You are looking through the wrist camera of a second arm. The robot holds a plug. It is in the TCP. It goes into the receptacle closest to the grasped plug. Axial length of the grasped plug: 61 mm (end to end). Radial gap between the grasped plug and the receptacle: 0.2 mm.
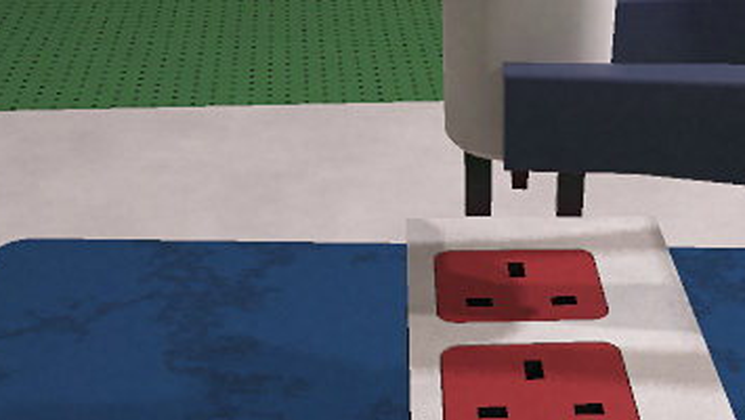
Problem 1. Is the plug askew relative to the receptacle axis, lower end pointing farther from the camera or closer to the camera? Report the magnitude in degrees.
1.0 deg farther

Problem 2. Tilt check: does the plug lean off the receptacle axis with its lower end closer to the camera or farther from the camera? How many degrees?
1.0 deg farther

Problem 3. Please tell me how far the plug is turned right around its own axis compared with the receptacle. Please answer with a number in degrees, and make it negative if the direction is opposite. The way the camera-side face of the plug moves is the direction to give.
-1.3

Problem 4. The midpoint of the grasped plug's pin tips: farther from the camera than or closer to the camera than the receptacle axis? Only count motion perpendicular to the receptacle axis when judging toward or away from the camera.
Closer

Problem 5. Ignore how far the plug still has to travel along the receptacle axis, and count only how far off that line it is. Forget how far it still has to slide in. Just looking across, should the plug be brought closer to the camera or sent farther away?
farther away

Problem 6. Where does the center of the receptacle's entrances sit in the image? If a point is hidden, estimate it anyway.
(518, 283)

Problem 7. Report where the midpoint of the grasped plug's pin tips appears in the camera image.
(520, 196)

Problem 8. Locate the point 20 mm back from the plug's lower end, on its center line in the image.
(523, 115)

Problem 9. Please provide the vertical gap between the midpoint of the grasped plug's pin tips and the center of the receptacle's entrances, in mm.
25.0

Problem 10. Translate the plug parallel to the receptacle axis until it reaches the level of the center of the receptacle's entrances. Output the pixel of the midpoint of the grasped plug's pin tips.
(519, 287)

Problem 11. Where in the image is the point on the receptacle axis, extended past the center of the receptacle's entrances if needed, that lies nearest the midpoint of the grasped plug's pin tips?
(519, 192)

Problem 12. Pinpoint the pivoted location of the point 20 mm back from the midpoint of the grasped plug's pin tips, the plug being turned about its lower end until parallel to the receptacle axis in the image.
(521, 115)

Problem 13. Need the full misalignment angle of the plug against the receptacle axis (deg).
1.3
